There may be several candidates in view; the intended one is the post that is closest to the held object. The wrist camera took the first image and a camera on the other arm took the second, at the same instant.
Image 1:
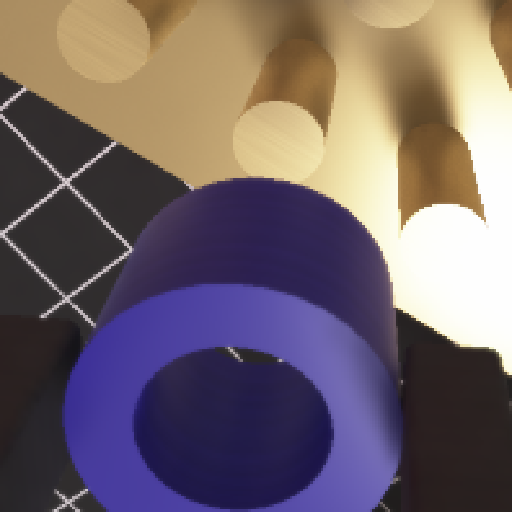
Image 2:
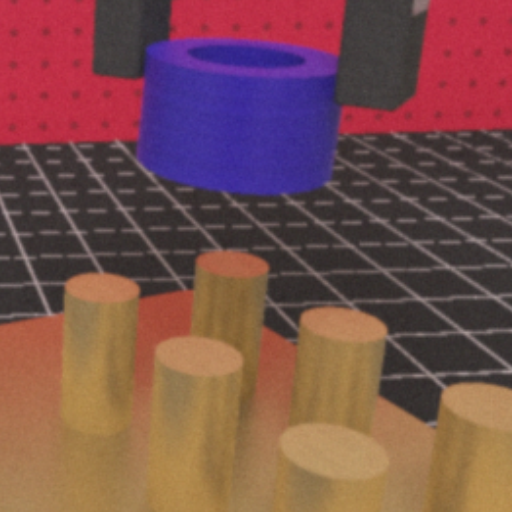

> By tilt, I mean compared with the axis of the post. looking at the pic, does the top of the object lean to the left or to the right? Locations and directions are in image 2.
right
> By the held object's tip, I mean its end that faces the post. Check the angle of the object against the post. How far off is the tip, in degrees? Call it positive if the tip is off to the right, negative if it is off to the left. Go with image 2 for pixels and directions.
-2°
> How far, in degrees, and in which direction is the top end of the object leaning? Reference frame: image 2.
2° to the right
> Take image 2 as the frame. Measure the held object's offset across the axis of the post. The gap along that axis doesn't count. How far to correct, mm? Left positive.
3.0 mm
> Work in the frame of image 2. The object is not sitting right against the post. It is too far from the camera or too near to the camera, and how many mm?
Too near to the camera, by 1.7 mm.
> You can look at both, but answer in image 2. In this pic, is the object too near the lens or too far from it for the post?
Too near
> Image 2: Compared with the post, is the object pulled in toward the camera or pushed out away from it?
Pulled in
